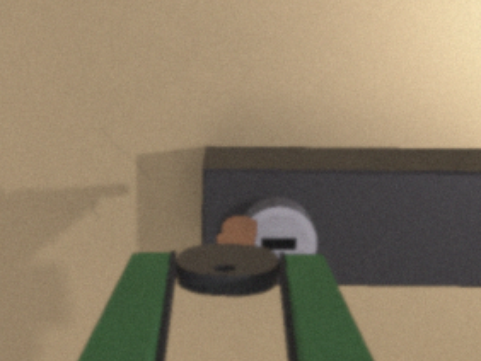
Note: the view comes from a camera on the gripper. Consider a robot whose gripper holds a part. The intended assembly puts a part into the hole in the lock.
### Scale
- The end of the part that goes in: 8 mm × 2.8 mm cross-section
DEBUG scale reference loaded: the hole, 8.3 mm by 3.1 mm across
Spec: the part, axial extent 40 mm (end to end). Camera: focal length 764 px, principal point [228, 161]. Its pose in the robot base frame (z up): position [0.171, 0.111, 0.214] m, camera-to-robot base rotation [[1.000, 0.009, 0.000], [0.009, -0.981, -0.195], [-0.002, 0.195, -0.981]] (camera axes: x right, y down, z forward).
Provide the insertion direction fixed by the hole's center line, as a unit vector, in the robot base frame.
[0.00, 0.00, -1.00]
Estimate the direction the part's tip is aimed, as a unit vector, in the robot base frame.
[0.09, 0.00, -1.00]
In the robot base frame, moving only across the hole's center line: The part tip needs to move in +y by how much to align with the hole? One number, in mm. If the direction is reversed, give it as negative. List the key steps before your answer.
Move right ≈ 8.0 mm, along [0.99, 0.15, 0.00]
Move away from the camera ≈ 9.3 mm, along [0.15, -0.99, 0.00]
y: 8.0 × 0.15 + 9.3 × -0.99 = -8.0 mm
So: -8.0
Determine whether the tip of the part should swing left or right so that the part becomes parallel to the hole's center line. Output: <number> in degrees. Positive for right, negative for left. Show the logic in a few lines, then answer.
Tip at [240, 222]
30 mm back along its center line: [228, 266]
If it were straight, that would be at [242, 267]
The difference has a component of 14.3 px left
At about 5.51 px/mm, that's 14.3 / 5.51 = 2.6 mm
Its back end leans asin(2.6 / 30) = 5° that way, so its tip points right
So: -5
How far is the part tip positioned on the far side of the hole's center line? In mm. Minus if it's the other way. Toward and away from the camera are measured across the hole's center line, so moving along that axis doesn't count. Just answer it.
-9.3
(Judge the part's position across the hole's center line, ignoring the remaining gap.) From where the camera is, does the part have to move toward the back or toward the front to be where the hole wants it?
back
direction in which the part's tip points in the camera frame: [0.09, -0.19, 0.98]
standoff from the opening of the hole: 10.2 mm
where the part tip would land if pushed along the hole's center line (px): [239, 210]
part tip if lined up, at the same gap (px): [281, 257]
